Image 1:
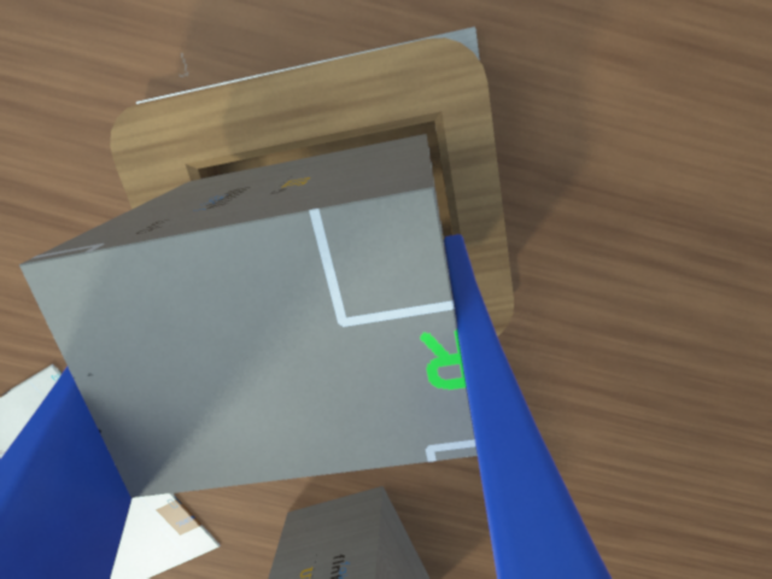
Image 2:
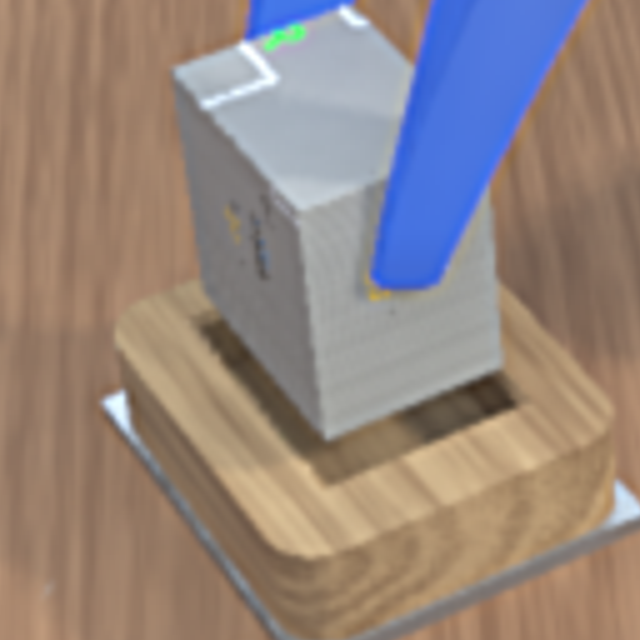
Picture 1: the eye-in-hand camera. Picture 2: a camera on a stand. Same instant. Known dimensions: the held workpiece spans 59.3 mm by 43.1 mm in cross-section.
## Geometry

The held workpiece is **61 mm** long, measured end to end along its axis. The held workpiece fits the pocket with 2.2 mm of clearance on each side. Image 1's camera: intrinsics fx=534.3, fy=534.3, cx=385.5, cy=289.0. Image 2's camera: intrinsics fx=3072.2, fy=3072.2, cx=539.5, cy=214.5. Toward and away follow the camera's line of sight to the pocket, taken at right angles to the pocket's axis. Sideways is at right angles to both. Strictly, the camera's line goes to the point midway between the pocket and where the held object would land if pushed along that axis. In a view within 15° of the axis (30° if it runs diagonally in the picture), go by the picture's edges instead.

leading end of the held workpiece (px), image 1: (325, 242)
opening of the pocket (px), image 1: (332, 234)
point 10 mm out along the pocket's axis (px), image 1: (327, 245)
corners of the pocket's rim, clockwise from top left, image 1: (194, 169), (435, 121), (462, 295), (247, 329)
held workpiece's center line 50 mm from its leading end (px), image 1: (278, 331)
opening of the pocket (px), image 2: (355, 359)
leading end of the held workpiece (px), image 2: (350, 329)
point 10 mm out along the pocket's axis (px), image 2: (351, 324)
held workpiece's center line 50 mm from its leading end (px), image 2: (329, 146)
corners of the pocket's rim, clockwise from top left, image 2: (196, 321), (381, 248), (519, 399), (326, 481)
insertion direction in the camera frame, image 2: [0.05, 0.79, 0.61]
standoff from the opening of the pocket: 9 mm
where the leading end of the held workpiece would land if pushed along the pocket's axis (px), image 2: (353, 361)
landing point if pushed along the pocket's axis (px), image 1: (330, 232)
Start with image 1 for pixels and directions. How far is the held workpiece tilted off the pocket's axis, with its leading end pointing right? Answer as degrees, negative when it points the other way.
0
